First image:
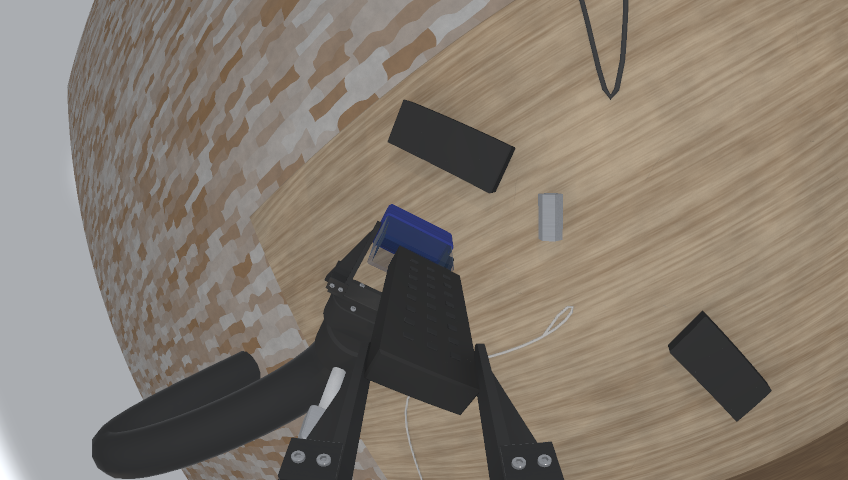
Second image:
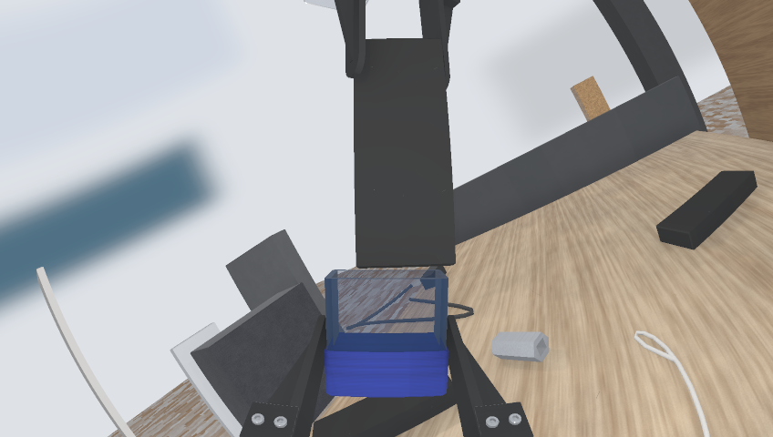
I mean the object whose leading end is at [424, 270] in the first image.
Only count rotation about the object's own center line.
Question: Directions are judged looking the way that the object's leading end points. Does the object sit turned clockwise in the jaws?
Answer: yes
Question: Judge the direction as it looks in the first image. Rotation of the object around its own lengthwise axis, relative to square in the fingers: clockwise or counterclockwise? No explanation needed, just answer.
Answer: clockwise
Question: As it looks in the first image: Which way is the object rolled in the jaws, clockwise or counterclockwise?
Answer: clockwise
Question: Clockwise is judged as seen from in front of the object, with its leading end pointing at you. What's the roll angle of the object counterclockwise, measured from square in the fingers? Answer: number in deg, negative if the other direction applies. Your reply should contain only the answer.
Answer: +27
